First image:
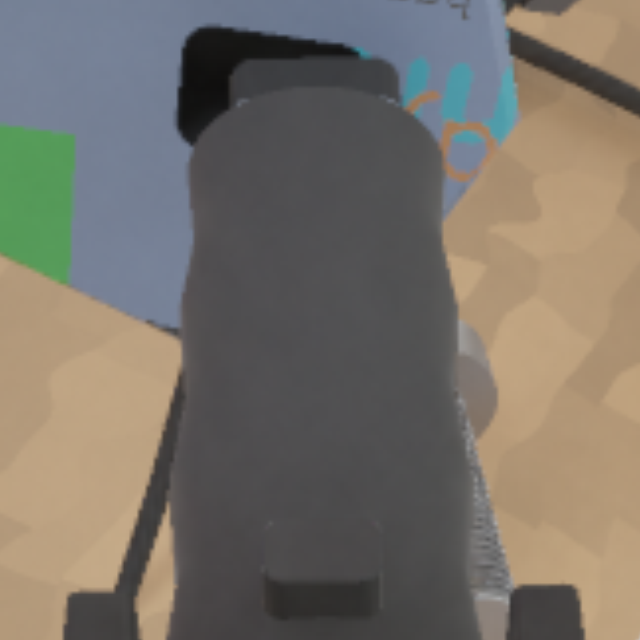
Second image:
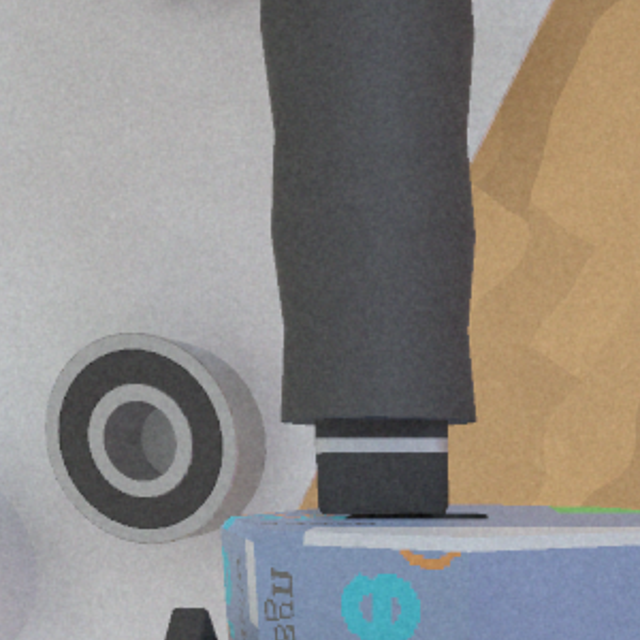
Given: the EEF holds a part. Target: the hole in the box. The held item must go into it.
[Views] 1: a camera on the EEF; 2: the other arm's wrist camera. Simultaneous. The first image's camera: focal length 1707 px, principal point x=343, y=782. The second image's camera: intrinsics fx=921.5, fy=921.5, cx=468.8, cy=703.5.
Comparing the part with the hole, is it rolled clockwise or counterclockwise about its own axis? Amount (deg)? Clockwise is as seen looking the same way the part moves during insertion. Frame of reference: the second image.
9° counterclockwise
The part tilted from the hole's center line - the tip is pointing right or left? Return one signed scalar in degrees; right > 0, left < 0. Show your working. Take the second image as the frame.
Tip at x=382, y=512
20 mm back along its center line: x=373, y=202
If it were straight, that would be at x=374, y=200
The difference has a component of 1.5 px left
At about 15.32 px/mm, that's 1.5 / 15.32 = 0.1 mm
Its back end leans asin(0.1 / 20) = 0° that way
Final answer: 0
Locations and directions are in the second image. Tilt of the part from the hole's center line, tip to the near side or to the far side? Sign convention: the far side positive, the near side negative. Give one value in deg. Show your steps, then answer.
Tip at x=382, y=512
20 mm back along its center line: x=373, y=202
If it were straight, that would be at x=374, y=200
The difference has a component of 2.8 px to the far side
At about 4.05 px/mm, that's 2.8 / 4.05 = 0.7 mm
Its back end leans asin(0.7 / 20) = 2° that way, so its tip points to the near side
Final answer: -2
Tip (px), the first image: x=315, y=108
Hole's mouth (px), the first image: x=270, y=98
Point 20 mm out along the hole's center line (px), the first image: x=266, y=325
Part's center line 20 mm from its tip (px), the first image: x=319, y=348
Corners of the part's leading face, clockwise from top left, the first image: x=234, y=59, x=394, y=57, x=392, y=155, x=240, y=157
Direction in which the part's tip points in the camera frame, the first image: [-0.02, -0.81, 0.59]
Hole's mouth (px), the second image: x=417, y=516
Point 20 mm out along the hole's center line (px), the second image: x=413, y=204
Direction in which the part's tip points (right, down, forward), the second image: [0.01, 0.97, 0.23]
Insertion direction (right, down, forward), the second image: [0.00, 0.97, 0.26]
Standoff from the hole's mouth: 0.3 mm
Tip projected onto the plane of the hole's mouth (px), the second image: x=382, y=516
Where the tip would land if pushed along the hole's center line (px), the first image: x=315, y=106
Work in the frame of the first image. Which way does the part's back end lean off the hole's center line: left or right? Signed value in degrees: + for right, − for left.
0
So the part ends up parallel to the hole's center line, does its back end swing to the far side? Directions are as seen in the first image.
No
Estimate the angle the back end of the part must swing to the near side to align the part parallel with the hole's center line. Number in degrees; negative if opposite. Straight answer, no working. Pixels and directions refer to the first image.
2
